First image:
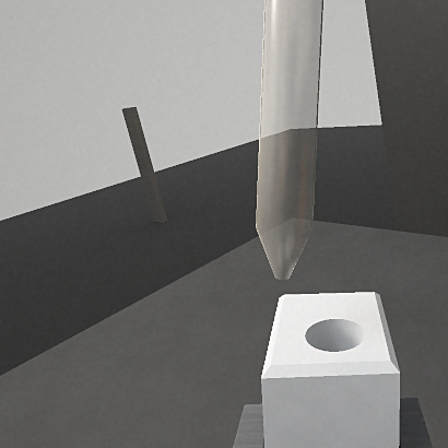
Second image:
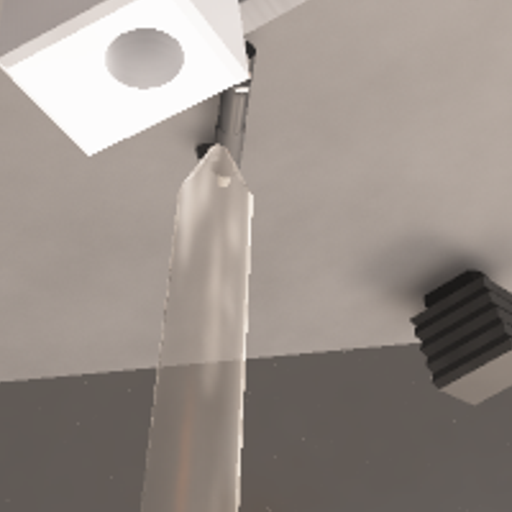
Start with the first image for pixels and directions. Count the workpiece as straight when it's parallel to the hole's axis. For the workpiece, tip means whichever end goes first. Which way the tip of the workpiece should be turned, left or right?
It should be turned to the right.

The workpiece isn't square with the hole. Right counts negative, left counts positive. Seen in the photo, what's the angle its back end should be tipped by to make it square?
4.2°

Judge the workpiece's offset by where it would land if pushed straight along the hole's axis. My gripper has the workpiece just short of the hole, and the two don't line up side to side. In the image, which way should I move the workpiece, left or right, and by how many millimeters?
Right, 9.6 mm

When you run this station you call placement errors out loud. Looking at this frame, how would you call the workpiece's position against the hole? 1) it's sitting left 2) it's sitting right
1

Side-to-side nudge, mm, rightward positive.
9.6 mm

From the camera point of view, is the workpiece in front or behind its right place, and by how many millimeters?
In front, 5.7 mm

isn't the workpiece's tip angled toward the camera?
yes
